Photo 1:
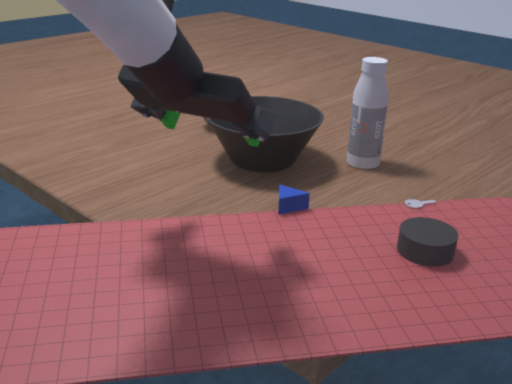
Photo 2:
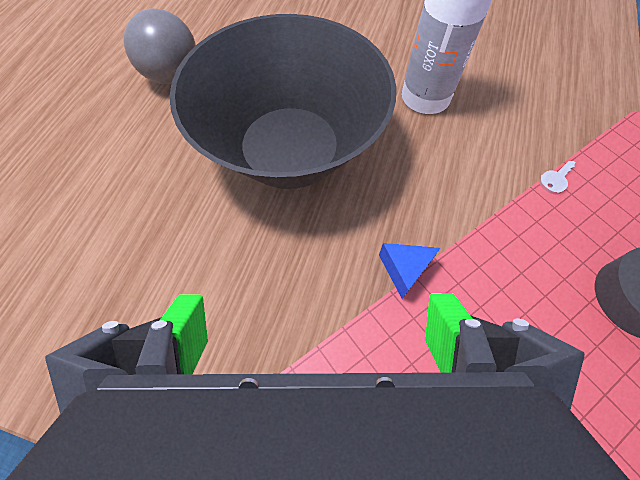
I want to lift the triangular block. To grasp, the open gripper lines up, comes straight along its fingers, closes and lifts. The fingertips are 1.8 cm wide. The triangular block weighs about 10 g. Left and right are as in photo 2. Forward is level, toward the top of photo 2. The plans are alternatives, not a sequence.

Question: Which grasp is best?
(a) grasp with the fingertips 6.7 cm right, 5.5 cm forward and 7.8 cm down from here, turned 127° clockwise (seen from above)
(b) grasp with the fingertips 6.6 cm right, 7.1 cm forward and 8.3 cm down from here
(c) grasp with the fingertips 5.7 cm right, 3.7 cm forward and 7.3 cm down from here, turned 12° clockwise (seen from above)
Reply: (b)

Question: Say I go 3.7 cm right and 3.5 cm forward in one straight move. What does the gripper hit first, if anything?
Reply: Nothing

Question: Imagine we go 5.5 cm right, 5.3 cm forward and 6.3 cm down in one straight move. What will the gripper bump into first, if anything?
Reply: Nothing

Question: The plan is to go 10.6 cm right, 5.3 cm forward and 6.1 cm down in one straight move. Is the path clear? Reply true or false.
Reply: true
